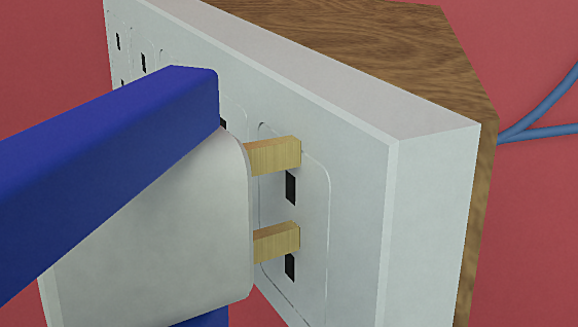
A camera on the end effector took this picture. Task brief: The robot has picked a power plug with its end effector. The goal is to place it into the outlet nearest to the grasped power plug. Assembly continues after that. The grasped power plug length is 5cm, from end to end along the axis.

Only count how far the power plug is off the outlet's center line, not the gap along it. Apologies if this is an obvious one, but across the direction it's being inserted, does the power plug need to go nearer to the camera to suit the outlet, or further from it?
further
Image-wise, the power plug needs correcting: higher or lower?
Lower
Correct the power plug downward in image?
Yes
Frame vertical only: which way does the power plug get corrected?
Toward the bottom
